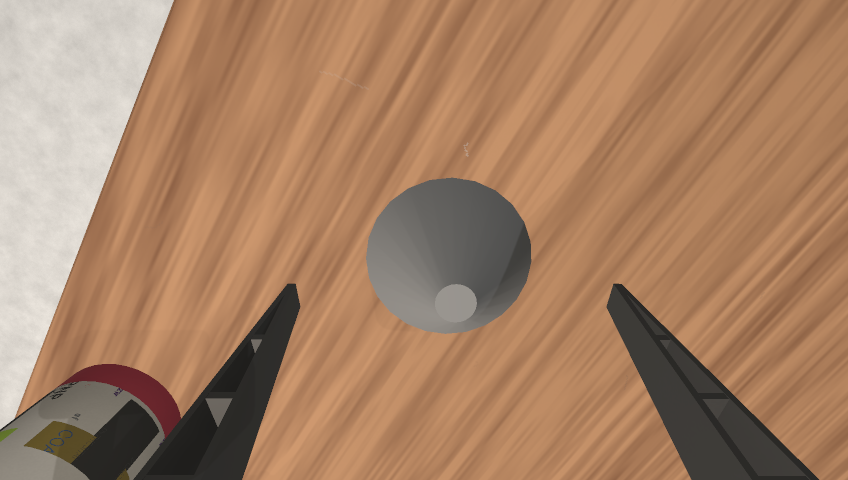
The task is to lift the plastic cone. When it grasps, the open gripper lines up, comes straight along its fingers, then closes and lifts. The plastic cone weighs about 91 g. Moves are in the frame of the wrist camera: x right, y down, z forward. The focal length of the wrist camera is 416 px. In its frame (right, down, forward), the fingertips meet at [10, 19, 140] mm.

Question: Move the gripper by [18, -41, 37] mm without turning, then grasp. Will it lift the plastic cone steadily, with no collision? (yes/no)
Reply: no
